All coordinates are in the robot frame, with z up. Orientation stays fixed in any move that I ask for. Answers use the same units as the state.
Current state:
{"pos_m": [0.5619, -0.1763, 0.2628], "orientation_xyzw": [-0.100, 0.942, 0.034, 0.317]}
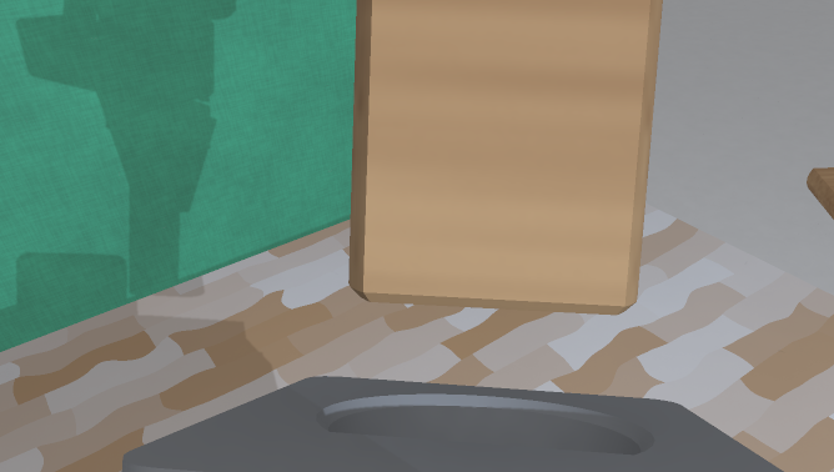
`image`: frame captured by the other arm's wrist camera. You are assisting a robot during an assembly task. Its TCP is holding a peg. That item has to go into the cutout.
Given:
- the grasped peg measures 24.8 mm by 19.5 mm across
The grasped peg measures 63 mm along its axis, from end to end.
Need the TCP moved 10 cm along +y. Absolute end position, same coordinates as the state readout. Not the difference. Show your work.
Now at [0.5619, -0.1763, 0.2628]
Move by [0.0000, 0.1000, 0.0000]
x: 0.5619 + 0.0000 = 0.5619
y: -0.1763 + 0.1000 = -0.0763
z: 0.2628 + 0.0000 = 0.2628
Answer: [0.5619, -0.0763, 0.2628]
